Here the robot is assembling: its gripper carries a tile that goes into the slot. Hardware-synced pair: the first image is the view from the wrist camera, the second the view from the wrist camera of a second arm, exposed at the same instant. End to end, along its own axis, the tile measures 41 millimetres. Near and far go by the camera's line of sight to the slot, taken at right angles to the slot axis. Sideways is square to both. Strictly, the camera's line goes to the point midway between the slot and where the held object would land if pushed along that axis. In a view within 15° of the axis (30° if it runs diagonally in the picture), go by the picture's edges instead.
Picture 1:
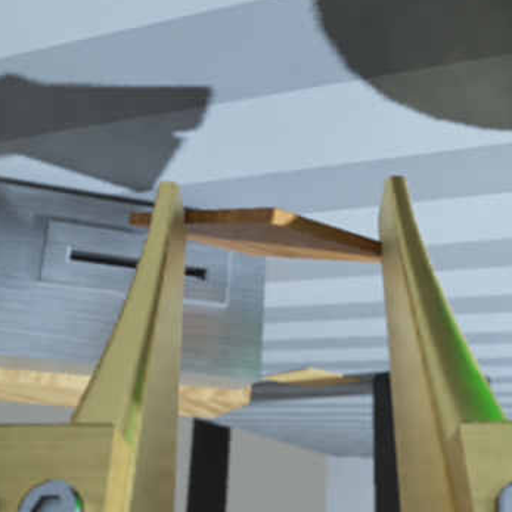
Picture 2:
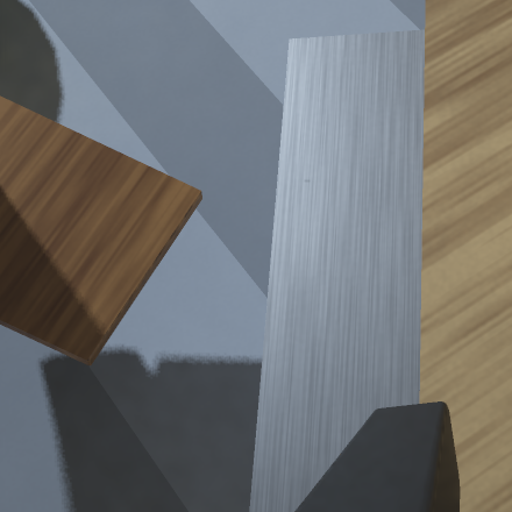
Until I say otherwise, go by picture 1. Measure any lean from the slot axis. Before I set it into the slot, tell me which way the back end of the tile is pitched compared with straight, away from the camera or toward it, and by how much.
Toward the camera by 7.2°

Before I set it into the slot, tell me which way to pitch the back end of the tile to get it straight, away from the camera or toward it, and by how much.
Away from the camera by 7.2°

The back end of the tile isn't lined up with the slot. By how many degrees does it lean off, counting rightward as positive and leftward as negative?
+28.2°

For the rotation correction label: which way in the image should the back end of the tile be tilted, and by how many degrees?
Left, 28.2°

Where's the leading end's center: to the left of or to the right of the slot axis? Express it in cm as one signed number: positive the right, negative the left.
0.8

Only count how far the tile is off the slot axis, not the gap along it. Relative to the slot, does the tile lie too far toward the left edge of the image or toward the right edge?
It lies too far toward the right edge.

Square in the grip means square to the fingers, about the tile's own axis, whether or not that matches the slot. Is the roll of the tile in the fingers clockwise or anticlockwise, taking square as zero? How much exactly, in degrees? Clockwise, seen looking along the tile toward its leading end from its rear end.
14.1° clockwise
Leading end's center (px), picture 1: (195, 235)
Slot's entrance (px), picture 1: (139, 263)
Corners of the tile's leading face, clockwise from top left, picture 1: (129, 212), (254, 245), (253, 256), (127, 224)
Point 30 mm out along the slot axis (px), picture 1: (161, 213)
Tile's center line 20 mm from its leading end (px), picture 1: (260, 236)
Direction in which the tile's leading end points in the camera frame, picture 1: [-0.63, -0.03, 0.78]
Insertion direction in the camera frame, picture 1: [-0.29, 0.32, 0.90]
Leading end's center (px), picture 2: (148, 275)
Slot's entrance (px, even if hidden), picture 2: (298, 318)
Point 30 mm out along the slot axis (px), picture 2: (87, 331)
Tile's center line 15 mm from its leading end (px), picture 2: (53, 230)
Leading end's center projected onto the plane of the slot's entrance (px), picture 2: (301, 266)
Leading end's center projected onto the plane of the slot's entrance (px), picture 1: (175, 269)

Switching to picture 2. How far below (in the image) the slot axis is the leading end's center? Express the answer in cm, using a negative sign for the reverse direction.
-0.7
